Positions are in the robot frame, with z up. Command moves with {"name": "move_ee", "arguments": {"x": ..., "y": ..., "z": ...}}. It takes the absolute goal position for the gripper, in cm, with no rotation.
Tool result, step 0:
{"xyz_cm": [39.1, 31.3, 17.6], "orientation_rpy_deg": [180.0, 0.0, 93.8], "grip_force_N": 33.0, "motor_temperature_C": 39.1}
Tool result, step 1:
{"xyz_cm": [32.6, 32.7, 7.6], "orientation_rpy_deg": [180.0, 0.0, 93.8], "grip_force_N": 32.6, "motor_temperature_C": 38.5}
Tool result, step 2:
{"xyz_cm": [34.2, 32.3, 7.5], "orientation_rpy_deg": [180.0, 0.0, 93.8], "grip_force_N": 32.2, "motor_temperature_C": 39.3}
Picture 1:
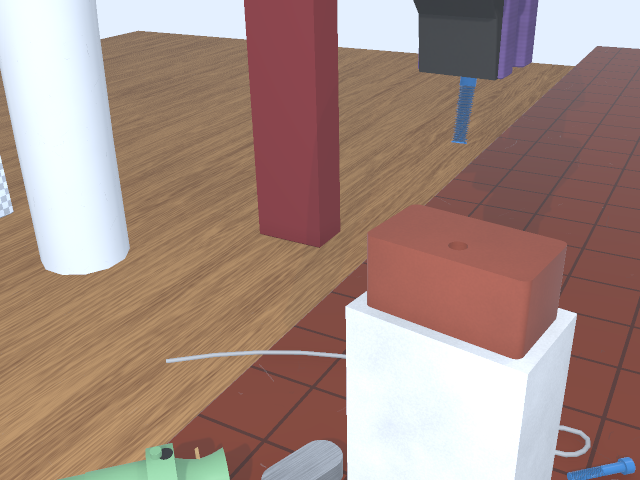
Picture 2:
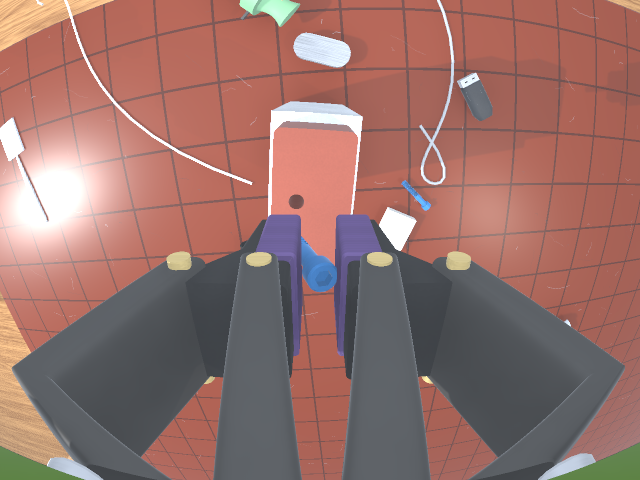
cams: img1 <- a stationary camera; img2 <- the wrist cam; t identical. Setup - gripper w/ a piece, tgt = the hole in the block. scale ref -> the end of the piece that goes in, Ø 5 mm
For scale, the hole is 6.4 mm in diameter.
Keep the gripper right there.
{"name": "move_ee", "arguments": {"x": 34.2, "y": 32.3, "z": 7.5}}
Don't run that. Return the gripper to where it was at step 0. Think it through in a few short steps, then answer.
Now at [34.2, 32.3, 7.5]
Move by [4.9, -1.0, 10.1]
x: 34.2 + 4.9 = 39.1
y: 32.3 - 1.0 = 31.3
z: 7.5 + 10.1 = 17.6
Answer: {"name": "move_ee", "arguments": {"x": 39.1, "y": 31.3, "z": 17.6}}
